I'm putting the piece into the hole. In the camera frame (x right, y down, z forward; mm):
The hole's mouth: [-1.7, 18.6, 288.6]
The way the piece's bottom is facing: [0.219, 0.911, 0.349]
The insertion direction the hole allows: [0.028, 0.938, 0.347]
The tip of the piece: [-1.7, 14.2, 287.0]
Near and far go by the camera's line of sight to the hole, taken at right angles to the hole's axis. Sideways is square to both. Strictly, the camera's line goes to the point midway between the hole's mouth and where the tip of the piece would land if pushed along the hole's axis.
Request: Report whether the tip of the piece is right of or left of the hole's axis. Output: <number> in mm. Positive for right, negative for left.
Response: 0

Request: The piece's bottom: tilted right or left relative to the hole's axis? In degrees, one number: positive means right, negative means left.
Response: +11

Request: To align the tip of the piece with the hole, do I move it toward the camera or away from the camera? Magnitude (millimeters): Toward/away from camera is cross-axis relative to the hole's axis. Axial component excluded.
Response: 0 mm

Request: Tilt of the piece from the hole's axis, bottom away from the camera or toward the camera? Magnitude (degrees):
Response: 0°
